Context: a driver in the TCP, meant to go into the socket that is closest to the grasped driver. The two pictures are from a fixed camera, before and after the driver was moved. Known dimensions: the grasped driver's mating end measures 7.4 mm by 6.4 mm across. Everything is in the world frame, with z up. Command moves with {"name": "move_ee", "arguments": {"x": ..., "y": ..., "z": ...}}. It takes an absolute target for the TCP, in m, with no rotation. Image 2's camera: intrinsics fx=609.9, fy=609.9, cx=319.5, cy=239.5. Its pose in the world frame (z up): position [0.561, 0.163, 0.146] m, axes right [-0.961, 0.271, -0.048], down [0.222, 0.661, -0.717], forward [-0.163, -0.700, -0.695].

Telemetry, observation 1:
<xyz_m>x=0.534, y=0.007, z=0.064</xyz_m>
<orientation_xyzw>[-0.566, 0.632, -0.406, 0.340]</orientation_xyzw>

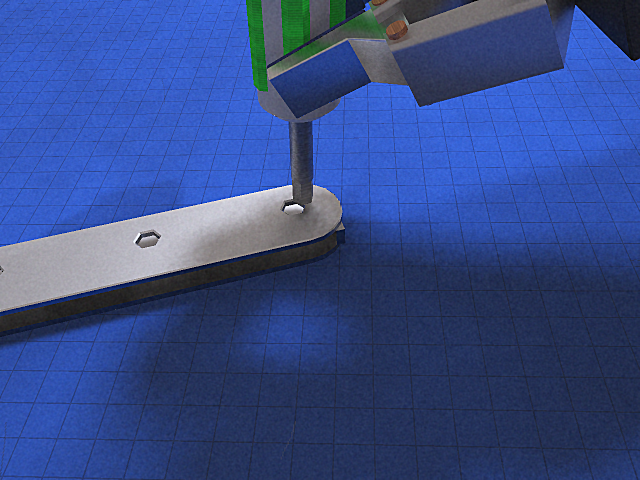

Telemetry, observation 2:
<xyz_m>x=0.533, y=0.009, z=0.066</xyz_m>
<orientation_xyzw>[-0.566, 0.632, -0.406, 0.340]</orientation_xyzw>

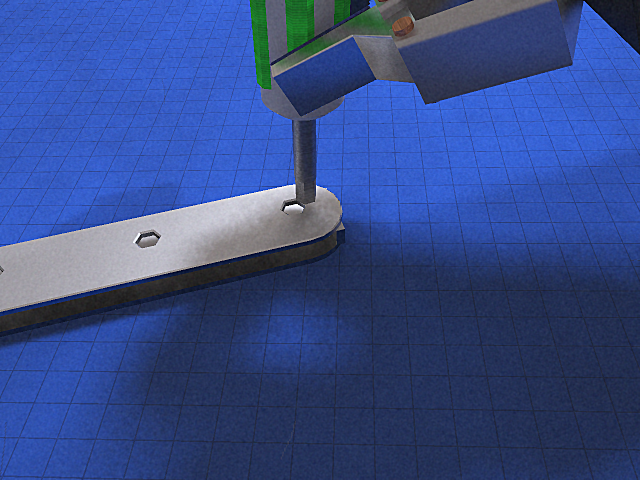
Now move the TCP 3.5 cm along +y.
{"name": "move_ee", "arguments": {"x": 0.533, "y": 0.044, "z": 0.066}}

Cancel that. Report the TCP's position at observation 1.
x=0.534, y=0.007, z=0.064
